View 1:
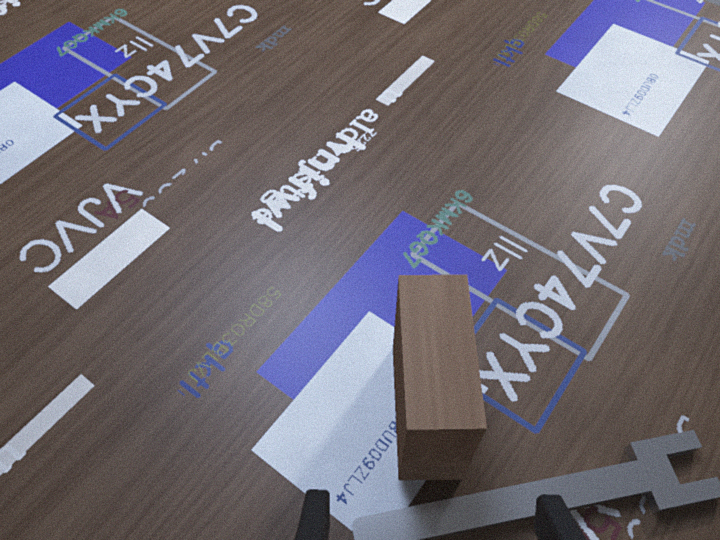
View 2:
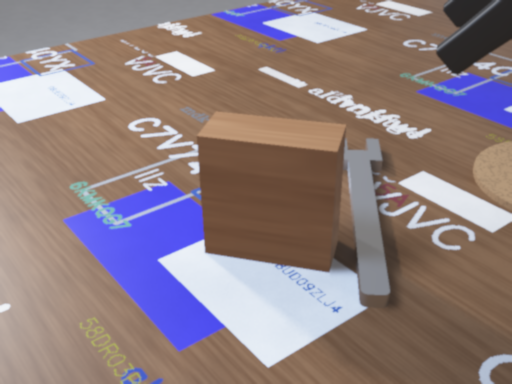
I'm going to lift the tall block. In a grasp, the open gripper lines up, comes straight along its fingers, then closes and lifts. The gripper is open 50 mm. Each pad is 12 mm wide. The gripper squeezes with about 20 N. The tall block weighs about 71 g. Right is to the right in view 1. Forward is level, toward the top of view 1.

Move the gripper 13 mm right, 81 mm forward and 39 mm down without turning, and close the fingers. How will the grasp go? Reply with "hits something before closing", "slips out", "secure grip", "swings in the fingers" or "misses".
misses

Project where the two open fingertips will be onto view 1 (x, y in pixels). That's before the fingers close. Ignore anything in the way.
(375, 303) and (511, 305)
